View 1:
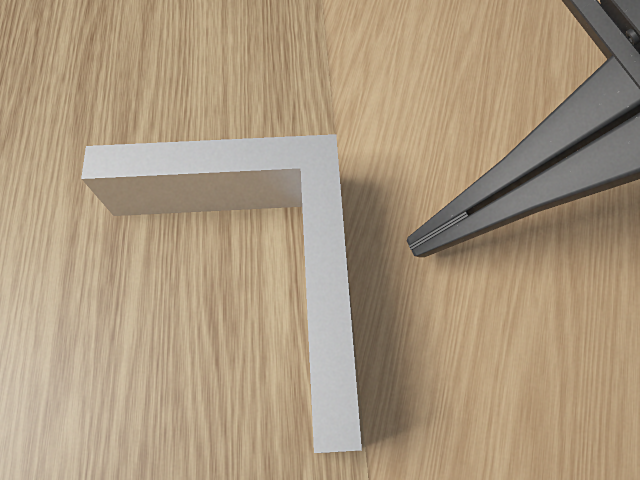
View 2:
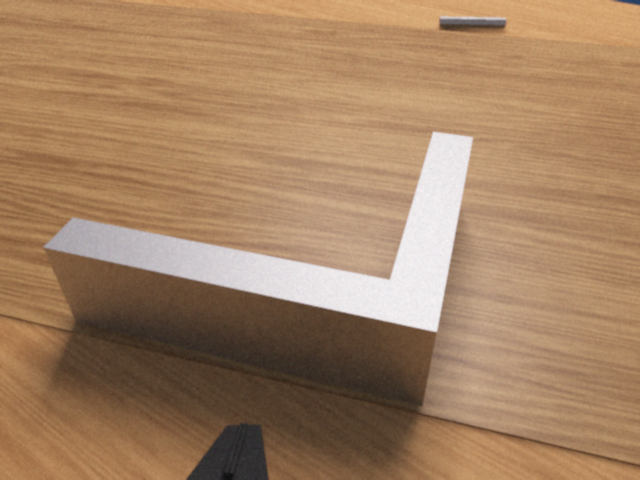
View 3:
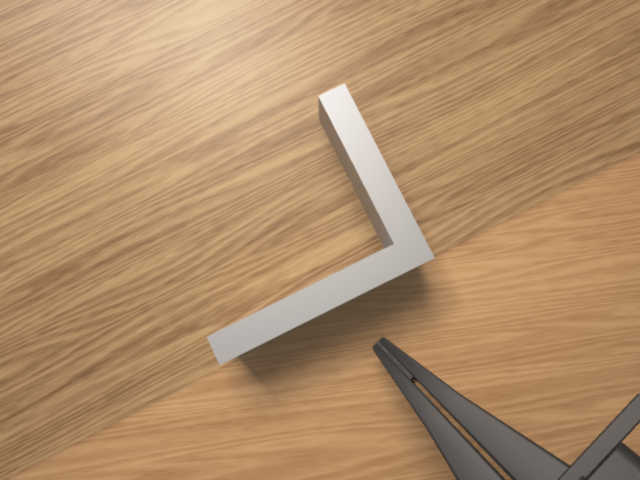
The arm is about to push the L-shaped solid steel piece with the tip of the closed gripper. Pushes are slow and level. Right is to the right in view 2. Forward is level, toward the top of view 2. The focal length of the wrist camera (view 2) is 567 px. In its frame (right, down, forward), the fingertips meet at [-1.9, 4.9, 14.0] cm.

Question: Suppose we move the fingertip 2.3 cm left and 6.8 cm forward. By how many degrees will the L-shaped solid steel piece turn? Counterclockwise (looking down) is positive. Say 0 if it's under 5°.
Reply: -25

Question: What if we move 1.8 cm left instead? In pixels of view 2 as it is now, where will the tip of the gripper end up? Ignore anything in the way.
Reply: [173, 438]
